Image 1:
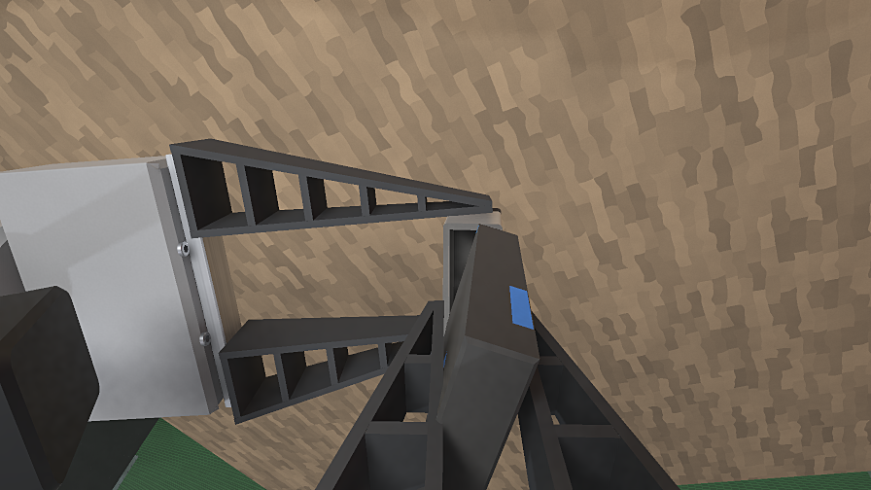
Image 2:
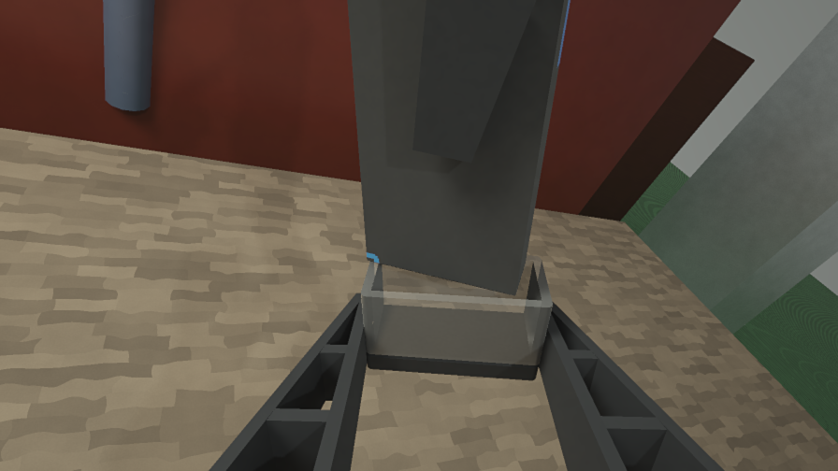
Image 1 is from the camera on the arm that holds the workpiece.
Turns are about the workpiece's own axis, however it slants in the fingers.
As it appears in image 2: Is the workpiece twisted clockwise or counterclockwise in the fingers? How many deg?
Clockwise, 16 degrees
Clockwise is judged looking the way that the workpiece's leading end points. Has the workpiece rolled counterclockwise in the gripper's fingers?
No
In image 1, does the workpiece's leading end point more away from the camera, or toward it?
Away
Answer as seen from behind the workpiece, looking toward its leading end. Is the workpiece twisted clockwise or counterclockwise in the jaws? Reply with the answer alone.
Clockwise
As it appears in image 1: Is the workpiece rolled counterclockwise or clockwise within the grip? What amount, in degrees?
Clockwise, 16 degrees
